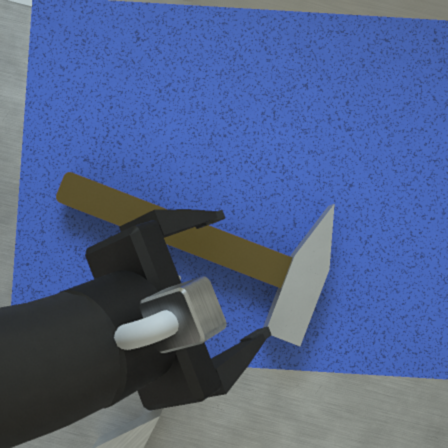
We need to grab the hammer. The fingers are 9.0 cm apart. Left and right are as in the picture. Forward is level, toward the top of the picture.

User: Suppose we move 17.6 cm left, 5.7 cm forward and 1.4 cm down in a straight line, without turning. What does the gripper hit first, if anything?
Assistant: Nothing
